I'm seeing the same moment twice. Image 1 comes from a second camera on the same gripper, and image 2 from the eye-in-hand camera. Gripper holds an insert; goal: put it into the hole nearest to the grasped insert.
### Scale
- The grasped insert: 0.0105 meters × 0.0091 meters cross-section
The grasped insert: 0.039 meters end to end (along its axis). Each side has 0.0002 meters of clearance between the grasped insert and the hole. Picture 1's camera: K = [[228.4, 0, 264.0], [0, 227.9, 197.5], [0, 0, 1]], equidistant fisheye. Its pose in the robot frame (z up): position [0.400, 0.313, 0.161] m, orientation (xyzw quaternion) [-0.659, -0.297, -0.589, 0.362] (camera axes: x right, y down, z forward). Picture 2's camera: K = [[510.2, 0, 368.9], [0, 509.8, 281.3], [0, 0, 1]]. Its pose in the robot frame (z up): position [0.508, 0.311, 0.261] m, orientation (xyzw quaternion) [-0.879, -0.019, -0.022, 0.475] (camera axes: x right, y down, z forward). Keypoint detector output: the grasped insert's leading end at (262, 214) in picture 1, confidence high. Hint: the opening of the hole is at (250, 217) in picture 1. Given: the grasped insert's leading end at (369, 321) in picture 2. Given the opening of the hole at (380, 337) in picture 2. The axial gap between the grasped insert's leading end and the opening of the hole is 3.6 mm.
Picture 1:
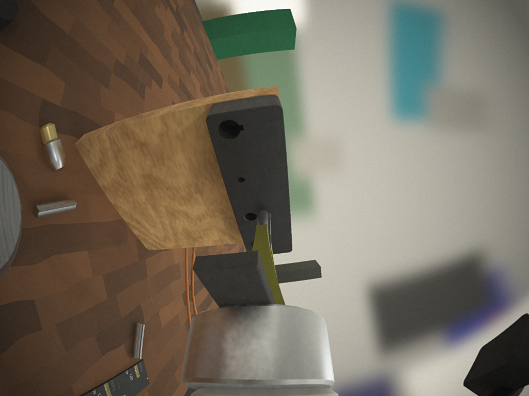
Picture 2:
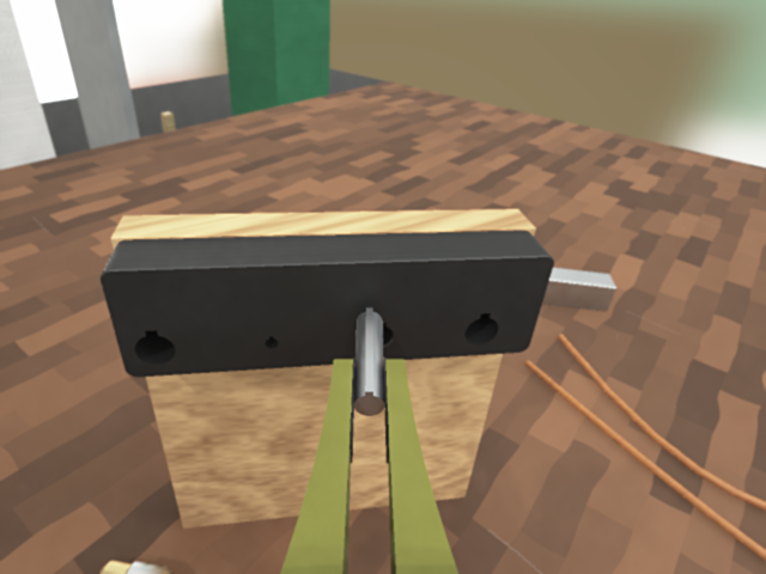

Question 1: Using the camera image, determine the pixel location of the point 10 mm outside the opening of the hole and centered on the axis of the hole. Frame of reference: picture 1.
(250, 226)
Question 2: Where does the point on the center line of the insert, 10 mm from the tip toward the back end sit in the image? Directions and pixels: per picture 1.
(262, 222)
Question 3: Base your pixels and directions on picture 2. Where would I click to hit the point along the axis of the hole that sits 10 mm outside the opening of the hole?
(385, 355)
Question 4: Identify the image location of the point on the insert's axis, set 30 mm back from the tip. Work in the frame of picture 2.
(369, 383)
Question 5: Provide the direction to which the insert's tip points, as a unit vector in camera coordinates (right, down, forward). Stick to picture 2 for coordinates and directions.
[0.00, -0.58, 0.82]
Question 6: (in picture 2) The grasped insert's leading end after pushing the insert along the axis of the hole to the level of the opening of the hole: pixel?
(367, 315)
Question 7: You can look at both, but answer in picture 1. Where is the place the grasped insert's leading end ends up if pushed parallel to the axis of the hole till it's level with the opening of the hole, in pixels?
(262, 211)
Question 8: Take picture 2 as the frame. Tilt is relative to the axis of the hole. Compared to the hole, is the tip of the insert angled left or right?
Right.
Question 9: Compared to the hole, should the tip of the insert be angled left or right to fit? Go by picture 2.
Left.
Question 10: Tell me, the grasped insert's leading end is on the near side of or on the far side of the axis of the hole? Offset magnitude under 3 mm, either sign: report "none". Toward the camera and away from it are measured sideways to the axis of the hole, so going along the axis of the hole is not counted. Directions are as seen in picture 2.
Near side
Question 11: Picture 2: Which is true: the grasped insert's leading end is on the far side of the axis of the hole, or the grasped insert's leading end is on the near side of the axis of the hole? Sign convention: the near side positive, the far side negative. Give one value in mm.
11.7
